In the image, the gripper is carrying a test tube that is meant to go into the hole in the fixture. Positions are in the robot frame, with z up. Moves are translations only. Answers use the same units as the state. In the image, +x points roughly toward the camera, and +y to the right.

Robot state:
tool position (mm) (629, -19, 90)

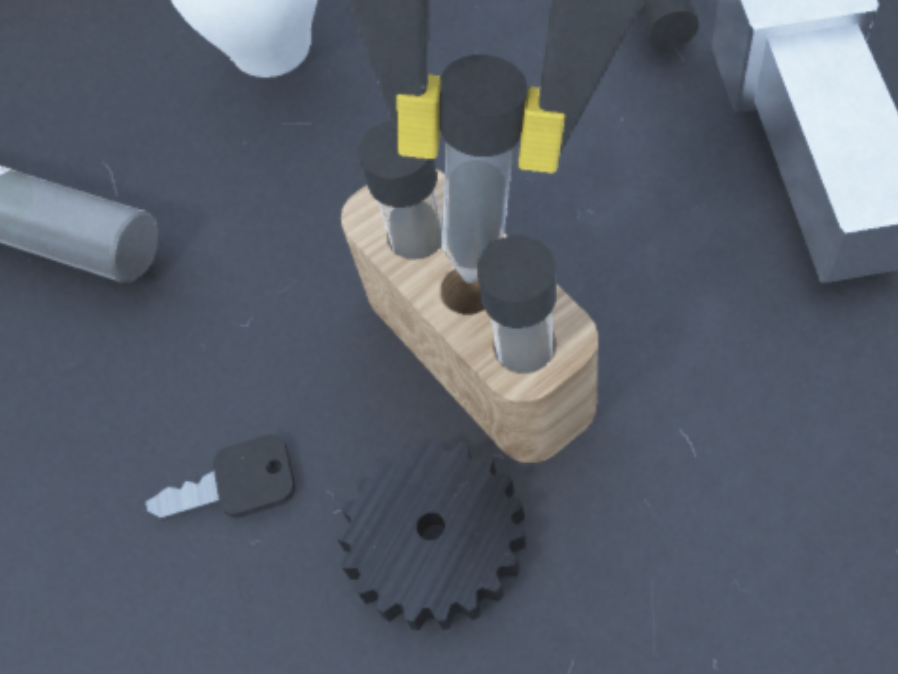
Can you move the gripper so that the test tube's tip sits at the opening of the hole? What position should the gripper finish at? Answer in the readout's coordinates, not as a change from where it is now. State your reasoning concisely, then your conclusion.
Now at (629, -19, 90)
Move by (-2, -1, -8)
x: 629 - 2 = 627
y: -19 - 1 = -20
z: 90 - 8 = 82
Final answer: (627, -20, 82)
